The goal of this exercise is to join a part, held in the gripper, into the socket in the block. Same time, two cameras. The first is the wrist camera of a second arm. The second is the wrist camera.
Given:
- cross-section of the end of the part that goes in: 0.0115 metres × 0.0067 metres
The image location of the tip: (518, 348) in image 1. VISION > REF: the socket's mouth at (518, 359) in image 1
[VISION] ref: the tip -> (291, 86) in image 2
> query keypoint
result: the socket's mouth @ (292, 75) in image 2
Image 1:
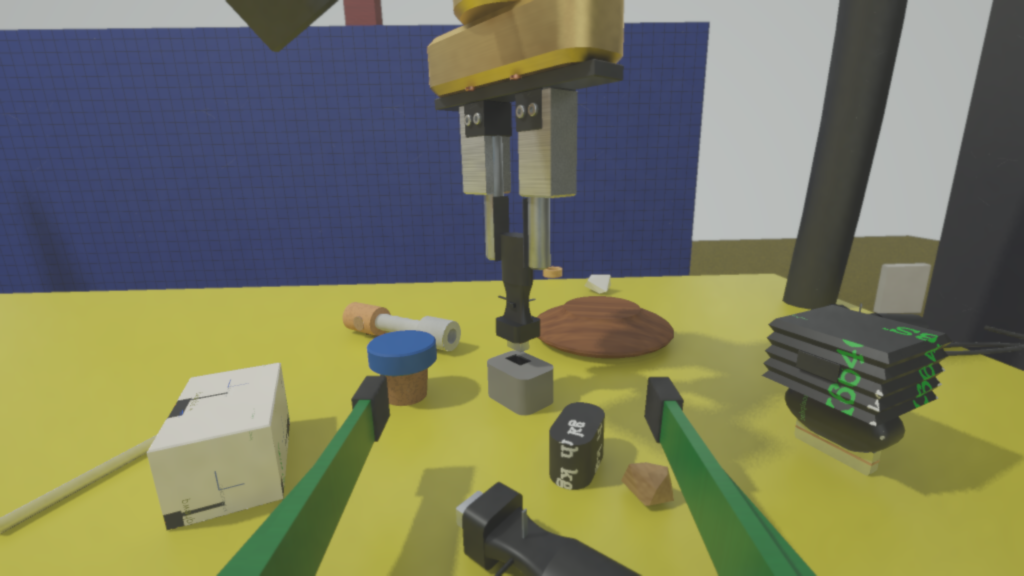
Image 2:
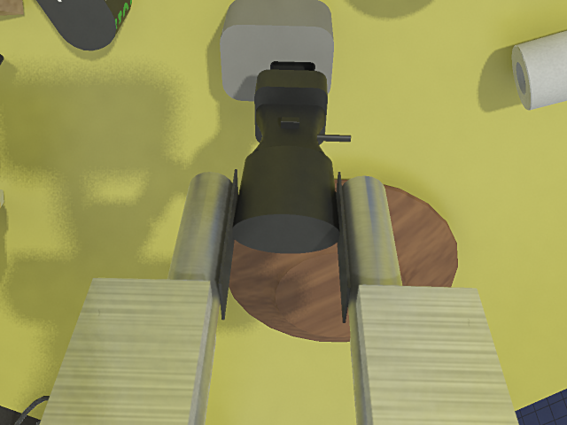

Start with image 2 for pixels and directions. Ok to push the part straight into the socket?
Yes. It's lined up and straight, so push it straight in.

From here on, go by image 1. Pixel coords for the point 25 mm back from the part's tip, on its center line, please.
(517, 305)

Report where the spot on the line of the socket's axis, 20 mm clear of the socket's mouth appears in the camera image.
(517, 326)

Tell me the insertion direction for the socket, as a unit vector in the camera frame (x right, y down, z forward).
[0.02, 0.97, 0.25]

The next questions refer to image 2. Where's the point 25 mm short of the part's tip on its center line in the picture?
(289, 133)

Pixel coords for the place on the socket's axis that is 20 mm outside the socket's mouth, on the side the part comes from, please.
(291, 109)

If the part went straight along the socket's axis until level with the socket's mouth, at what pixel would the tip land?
(292, 75)

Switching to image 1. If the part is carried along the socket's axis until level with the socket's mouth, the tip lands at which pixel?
(518, 359)
